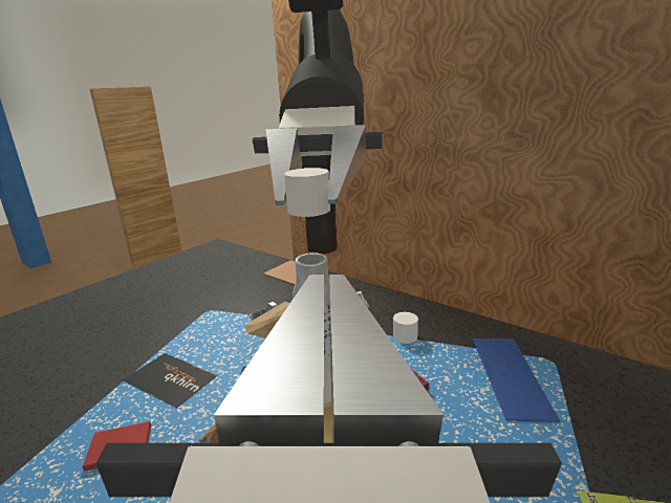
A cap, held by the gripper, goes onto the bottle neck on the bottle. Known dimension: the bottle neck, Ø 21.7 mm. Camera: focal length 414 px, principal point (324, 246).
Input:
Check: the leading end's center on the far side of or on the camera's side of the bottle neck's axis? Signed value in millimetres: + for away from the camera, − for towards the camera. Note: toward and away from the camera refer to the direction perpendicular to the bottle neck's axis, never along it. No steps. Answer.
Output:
9.2
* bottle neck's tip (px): (311, 259)
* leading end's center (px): (308, 210)
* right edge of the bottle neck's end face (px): (326, 257)
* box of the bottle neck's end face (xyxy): [295, 253, 326, 265]
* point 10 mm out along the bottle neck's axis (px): (310, 244)
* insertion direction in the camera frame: [0.05, 0.93, 0.36]
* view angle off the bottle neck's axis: 67°
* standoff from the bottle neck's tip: 30.9 mm
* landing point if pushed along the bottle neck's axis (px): (311, 253)
